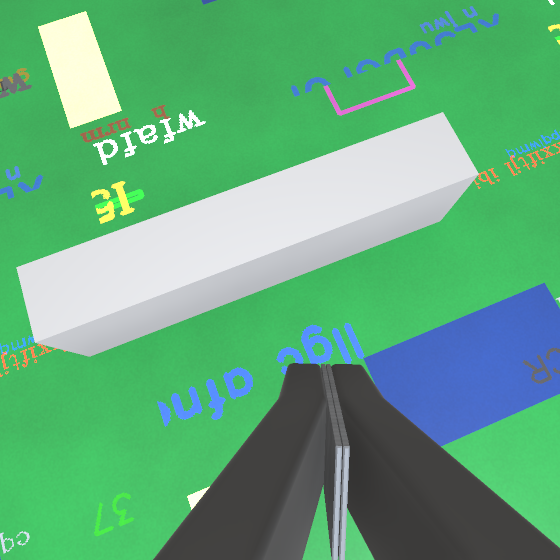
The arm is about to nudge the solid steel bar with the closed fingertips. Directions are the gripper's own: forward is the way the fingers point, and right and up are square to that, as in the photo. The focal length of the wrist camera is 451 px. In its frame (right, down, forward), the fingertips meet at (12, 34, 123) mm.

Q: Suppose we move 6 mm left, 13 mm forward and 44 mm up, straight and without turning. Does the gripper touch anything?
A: Yes.

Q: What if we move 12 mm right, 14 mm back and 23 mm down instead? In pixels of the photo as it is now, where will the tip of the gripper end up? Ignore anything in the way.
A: (371, 515)

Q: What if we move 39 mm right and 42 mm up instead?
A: (482, 252)

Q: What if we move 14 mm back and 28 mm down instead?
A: (325, 534)
